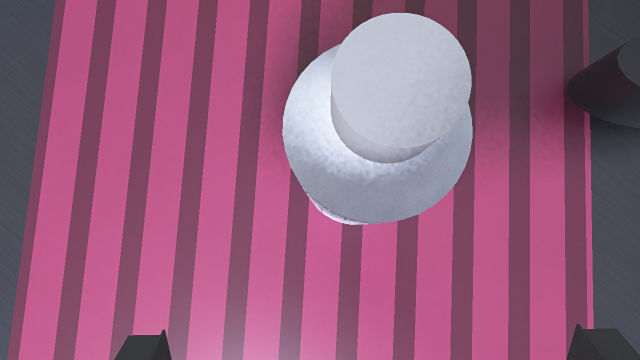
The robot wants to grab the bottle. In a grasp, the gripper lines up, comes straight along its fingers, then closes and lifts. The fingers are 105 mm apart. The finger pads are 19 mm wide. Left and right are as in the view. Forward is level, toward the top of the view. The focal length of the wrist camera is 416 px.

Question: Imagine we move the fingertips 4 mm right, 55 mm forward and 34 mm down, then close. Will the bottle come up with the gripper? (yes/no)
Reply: yes
